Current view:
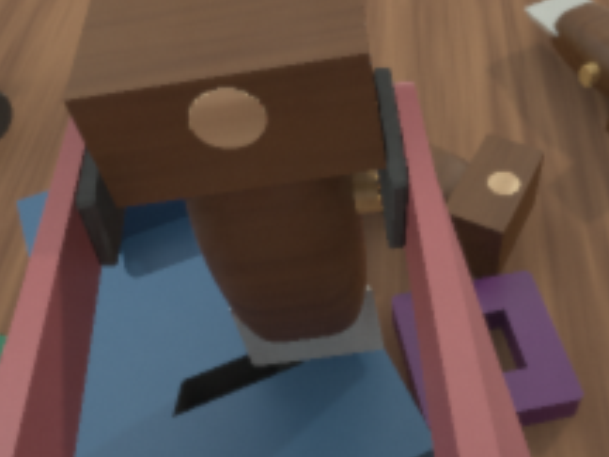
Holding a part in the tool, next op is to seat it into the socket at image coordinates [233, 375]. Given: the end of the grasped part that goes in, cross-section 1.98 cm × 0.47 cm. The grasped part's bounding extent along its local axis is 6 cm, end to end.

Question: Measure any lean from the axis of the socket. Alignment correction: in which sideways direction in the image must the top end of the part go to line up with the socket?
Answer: Right
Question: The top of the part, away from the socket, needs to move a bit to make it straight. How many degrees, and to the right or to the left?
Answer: 5° to the right
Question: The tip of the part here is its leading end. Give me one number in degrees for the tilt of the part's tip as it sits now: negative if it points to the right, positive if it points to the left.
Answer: -5°
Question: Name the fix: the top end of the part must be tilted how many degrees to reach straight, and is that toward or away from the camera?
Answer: 3 degrees toward the camera
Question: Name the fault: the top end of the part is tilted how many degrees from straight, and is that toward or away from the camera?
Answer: 3 degrees away from the camera
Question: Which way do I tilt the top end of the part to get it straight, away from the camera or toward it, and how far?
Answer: Toward the camera, 3 degrees
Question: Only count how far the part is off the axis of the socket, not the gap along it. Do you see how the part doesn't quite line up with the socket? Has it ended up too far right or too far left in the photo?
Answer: It's ended up too far right.
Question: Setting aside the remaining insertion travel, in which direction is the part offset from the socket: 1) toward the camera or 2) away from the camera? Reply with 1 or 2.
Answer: 2
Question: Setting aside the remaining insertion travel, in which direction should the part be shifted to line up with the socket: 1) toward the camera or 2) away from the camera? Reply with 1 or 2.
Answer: 1
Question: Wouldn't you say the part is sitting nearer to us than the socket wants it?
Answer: No
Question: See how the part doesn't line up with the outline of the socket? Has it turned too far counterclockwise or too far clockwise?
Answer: clockwise
